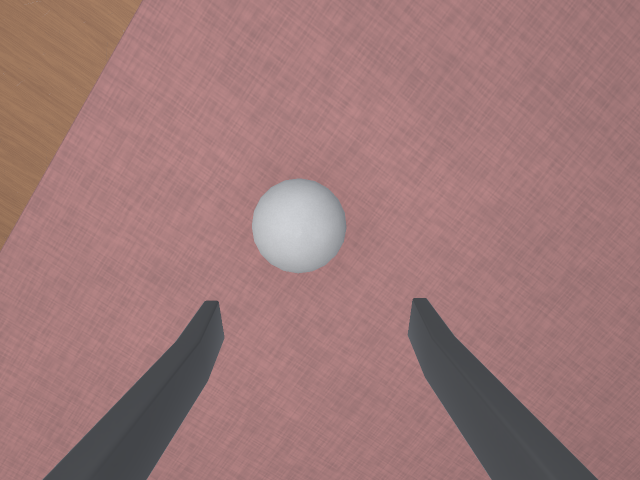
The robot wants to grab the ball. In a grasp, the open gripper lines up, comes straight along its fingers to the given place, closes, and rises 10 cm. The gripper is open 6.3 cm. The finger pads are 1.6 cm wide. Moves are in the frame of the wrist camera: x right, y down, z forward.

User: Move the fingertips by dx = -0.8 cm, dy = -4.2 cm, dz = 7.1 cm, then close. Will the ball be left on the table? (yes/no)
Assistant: no

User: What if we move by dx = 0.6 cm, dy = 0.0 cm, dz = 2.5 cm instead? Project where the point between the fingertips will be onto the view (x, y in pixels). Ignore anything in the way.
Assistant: (330, 303)

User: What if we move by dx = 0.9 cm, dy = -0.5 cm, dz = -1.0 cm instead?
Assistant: (344, 309)

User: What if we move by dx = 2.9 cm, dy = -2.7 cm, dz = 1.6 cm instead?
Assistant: (392, 238)

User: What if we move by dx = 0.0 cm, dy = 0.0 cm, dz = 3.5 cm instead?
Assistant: (317, 299)
